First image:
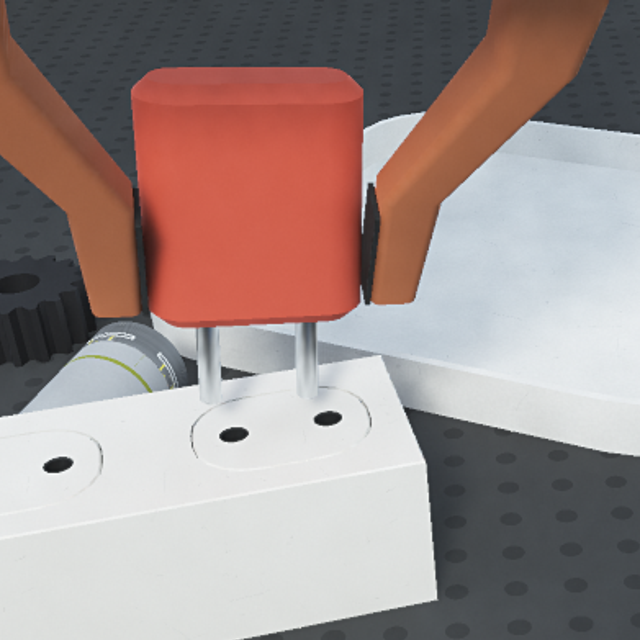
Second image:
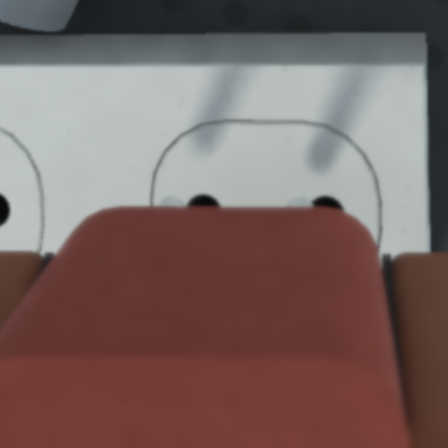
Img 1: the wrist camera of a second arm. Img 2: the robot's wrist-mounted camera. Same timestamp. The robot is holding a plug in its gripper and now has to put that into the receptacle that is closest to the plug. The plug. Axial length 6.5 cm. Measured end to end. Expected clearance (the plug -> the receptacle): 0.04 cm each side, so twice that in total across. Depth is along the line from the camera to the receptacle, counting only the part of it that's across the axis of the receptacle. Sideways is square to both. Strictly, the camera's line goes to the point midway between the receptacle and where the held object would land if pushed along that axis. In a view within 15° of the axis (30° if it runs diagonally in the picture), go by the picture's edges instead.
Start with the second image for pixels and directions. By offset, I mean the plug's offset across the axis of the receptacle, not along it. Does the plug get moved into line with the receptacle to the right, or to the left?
right

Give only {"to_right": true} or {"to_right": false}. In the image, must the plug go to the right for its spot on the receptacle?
{"to_right": true}

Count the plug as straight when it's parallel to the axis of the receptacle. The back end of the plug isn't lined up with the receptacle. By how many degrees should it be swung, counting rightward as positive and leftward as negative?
-6°

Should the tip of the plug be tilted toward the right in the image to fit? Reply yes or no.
yes
